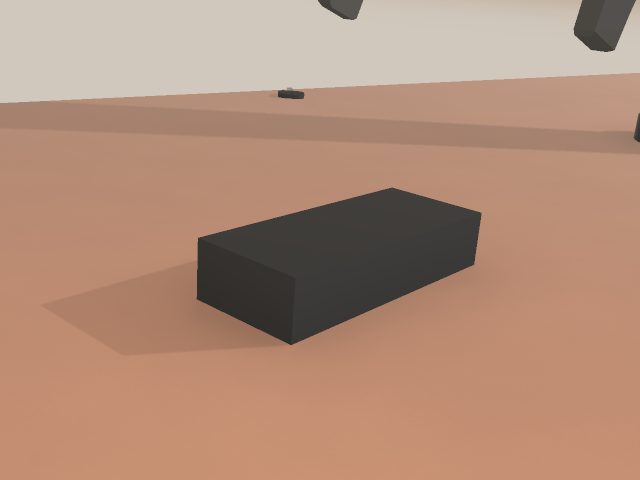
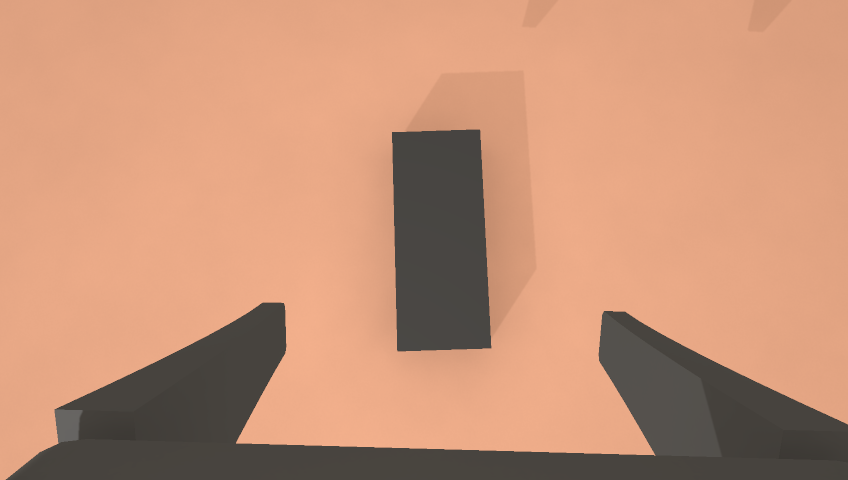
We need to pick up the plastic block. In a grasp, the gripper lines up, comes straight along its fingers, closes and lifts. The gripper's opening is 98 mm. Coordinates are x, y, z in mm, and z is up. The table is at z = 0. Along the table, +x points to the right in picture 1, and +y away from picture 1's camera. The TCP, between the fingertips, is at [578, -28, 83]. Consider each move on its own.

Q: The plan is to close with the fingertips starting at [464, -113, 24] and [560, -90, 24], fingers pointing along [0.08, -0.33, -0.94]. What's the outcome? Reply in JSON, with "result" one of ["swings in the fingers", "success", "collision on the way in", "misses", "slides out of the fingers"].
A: {"result": "misses"}

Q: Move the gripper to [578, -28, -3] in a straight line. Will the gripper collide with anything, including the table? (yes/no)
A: yes

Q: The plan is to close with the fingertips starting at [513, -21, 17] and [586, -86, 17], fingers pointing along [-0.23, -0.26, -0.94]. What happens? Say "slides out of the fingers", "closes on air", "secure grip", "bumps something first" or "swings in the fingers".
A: secure grip

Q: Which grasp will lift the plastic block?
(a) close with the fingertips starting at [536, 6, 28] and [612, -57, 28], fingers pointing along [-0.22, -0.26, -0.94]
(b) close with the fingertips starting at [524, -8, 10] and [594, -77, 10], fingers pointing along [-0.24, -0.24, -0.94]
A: (b)

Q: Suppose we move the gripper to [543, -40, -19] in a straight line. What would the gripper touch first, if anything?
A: The table

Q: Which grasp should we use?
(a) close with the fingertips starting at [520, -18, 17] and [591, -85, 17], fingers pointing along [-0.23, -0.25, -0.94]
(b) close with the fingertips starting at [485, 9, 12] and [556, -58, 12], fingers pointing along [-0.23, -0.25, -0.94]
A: (a)

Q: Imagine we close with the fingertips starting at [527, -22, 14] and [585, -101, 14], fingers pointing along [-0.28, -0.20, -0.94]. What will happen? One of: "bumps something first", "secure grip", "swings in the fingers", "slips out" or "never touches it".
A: secure grip
